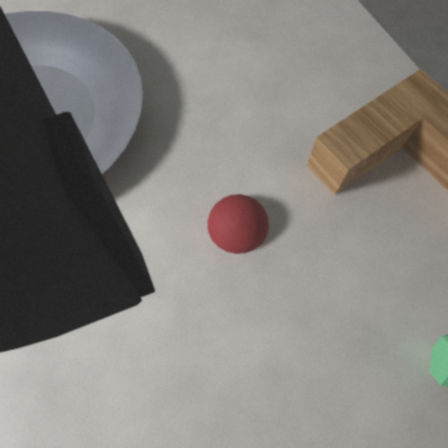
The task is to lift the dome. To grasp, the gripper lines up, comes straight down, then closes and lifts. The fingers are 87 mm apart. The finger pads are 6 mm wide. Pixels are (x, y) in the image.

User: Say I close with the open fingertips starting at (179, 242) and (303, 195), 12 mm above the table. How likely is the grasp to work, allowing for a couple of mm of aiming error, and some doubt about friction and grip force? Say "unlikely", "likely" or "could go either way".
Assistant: could go either way
